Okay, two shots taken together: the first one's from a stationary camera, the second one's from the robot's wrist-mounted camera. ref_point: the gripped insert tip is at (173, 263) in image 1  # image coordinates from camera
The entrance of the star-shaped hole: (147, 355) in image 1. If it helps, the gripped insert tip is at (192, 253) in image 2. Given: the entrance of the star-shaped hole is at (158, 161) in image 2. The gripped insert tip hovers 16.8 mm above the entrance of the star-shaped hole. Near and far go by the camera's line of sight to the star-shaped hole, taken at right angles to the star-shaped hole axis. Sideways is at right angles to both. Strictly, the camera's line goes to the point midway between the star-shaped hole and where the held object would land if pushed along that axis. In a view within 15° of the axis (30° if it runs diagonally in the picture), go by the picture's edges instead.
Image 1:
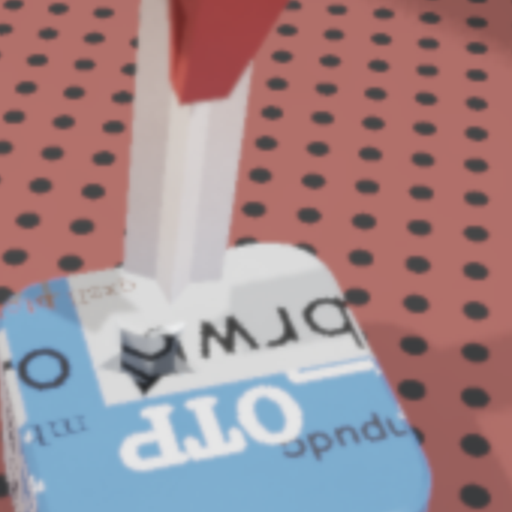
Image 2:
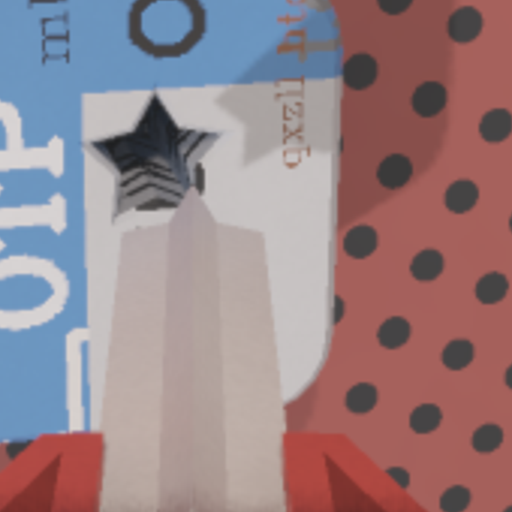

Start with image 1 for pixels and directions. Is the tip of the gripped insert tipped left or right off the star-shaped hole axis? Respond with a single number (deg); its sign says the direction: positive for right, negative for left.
-3
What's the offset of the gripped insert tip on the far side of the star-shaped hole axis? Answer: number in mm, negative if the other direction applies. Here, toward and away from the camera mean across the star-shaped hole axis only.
1
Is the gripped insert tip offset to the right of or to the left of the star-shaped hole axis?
right
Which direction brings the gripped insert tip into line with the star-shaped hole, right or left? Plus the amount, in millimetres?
4 mm left
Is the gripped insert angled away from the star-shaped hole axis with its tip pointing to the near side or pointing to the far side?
far side
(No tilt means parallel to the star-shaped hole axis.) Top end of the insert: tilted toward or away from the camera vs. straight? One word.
toward
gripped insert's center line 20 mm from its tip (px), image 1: (182, 172)
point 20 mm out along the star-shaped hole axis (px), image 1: (147, 250)
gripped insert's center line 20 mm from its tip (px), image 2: (192, 341)
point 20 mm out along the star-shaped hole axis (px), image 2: (200, 228)
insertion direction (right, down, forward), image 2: [-0.22, -0.36, 0.91]
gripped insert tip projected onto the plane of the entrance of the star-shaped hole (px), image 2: (158, 195)
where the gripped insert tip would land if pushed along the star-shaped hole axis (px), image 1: (172, 350)
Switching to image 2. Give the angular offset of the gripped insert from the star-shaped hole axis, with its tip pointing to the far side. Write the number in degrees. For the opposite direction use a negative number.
6
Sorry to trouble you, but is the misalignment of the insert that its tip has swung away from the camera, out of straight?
Yes
